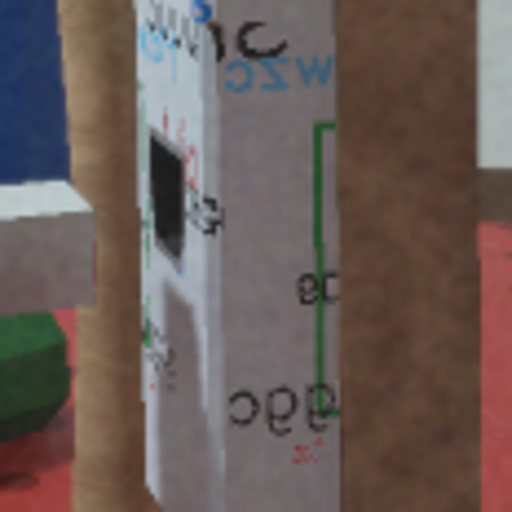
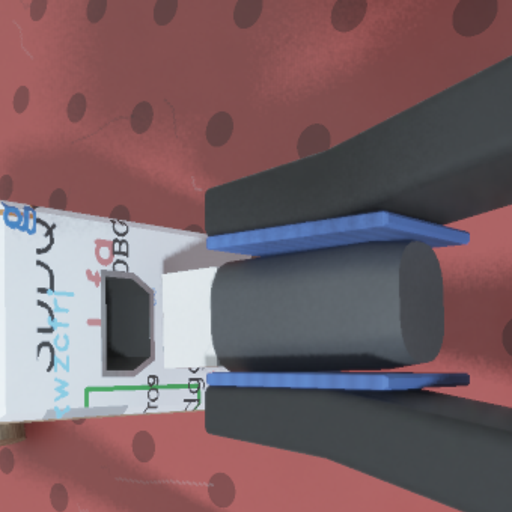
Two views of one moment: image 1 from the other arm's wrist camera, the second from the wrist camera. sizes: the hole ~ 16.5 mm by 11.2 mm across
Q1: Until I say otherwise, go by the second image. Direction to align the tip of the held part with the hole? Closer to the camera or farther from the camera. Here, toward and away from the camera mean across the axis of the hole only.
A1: closer
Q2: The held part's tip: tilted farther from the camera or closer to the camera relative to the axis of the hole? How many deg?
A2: 1.1 degrees closer
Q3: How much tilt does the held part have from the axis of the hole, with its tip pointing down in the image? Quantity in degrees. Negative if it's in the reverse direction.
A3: 0.9
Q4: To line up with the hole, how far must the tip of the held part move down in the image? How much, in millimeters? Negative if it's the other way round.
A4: -0.2
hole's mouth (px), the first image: (166, 198)
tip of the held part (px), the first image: (82, 243)
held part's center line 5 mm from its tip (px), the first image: (35, 248)
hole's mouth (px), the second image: (128, 324)
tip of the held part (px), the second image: (182, 322)
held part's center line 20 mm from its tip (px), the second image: (280, 314)
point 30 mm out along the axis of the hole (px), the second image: (267, 315)
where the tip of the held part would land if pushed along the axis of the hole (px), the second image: (144, 324)
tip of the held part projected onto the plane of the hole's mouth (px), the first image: (167, 236)
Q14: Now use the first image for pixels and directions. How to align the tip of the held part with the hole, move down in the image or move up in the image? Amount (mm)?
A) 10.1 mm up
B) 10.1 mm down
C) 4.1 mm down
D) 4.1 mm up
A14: D
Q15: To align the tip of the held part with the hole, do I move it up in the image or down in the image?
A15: up
